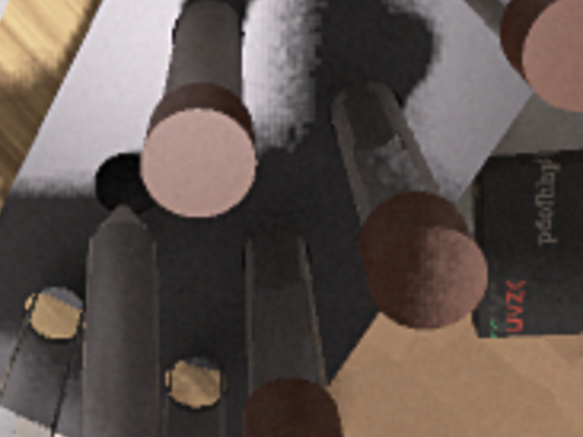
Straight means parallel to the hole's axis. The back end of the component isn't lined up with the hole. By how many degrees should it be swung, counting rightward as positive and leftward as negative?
-7°
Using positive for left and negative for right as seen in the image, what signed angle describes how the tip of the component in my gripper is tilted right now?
7°
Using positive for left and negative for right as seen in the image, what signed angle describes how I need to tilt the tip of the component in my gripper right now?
-7°
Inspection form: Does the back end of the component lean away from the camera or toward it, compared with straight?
The back end leans 15° away from the camera.
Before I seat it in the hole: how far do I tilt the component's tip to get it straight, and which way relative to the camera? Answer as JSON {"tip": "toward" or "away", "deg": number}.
{"tip": "away", "deg": 15}
